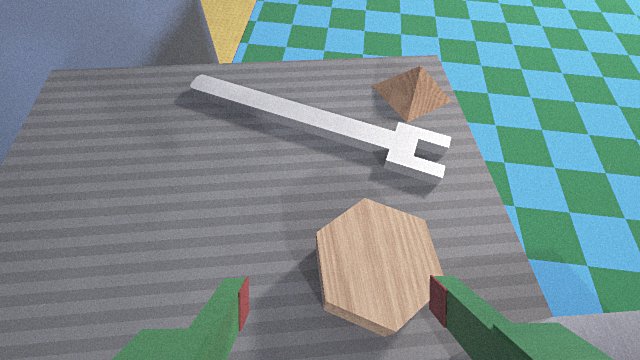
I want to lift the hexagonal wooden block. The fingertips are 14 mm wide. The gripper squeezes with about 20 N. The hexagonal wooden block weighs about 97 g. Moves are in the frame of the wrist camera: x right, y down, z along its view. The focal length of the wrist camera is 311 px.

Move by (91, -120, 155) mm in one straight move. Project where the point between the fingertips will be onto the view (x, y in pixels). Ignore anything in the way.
(429, 98)

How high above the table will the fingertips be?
29 mm

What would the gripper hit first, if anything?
Nothing

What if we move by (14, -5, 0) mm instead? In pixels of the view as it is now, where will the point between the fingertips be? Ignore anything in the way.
(375, 280)

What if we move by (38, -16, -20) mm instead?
(457, 269)
